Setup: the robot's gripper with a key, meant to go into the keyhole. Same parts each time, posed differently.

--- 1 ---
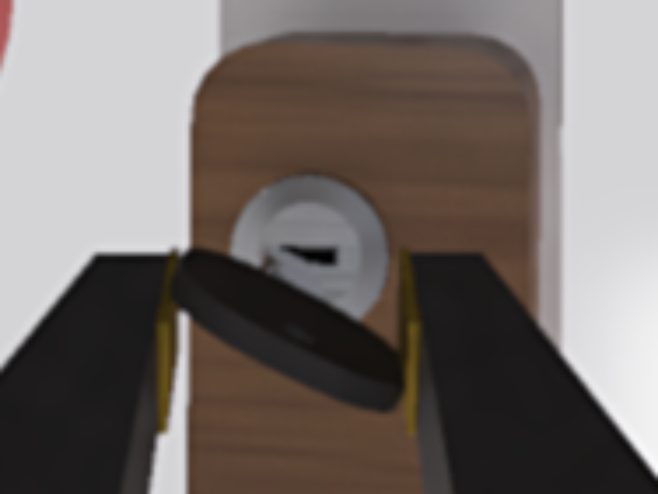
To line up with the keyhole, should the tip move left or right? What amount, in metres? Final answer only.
0.0004 m right

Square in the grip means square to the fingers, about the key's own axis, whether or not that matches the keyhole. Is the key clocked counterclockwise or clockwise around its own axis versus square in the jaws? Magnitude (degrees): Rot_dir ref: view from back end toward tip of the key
27 degrees clockwise

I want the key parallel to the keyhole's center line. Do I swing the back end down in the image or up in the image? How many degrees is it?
0 degrees

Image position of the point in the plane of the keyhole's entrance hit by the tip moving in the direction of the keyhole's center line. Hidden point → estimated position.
(305, 245)

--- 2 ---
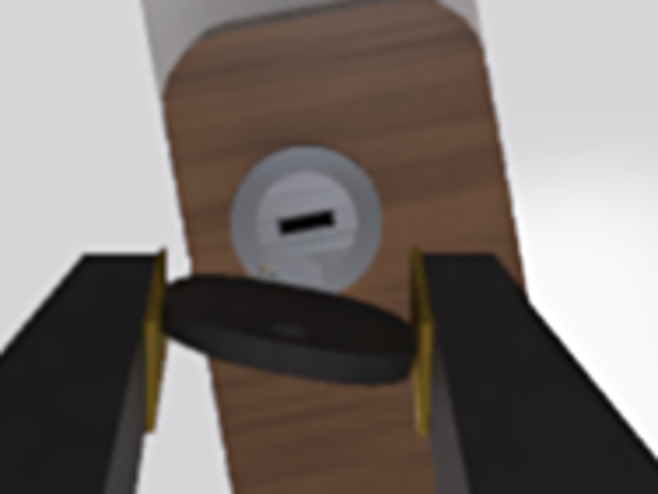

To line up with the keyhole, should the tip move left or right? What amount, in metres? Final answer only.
0.0021 m right

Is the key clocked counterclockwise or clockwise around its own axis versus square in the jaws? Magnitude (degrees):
10 degrees clockwise

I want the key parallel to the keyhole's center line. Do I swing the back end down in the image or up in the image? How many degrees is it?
0 degrees

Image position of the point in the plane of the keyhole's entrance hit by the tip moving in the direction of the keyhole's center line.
(289, 230)

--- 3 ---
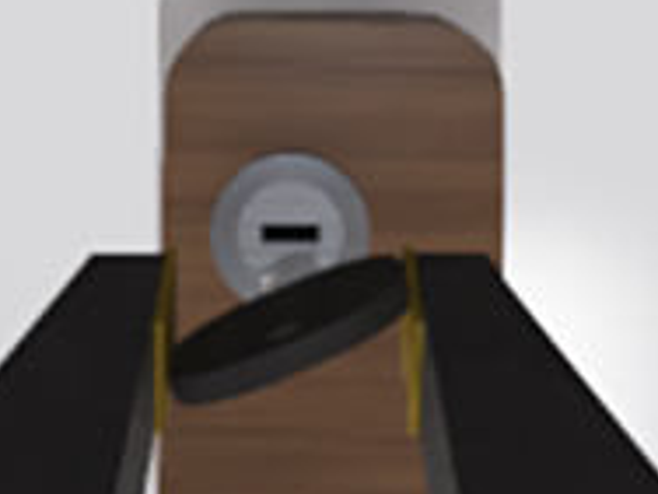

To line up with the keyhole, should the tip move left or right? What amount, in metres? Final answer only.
0.0000 m

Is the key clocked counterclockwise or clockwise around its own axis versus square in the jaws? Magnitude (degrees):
23 degrees counterclockwise

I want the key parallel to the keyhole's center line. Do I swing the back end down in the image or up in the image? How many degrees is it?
0 degrees

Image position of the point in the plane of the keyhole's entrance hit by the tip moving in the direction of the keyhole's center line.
(290, 245)

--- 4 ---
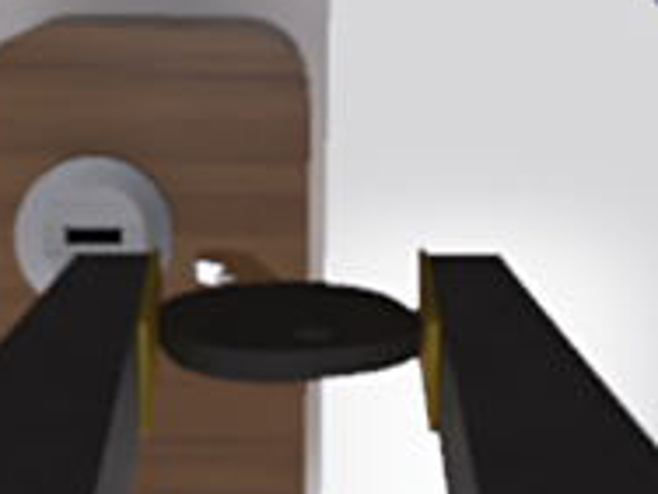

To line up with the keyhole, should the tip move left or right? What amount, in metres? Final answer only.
0.0160 m left

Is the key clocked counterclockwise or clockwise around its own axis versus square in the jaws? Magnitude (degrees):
0 degrees

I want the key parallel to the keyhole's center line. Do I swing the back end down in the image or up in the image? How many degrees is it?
2 degrees up

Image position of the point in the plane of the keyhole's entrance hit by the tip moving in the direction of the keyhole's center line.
(220, 232)

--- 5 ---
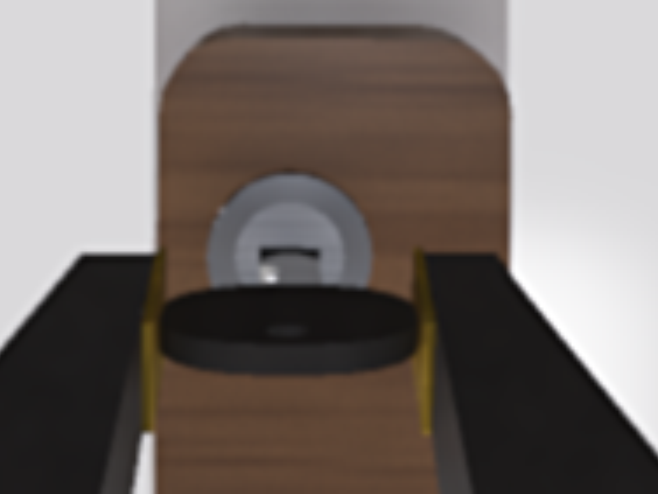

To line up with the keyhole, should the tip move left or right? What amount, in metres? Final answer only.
0.0000 m

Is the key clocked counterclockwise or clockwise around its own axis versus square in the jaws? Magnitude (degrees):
0 degrees

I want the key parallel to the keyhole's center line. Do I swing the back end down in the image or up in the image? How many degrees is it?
0 degrees

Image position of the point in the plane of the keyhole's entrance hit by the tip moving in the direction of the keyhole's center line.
(289, 257)
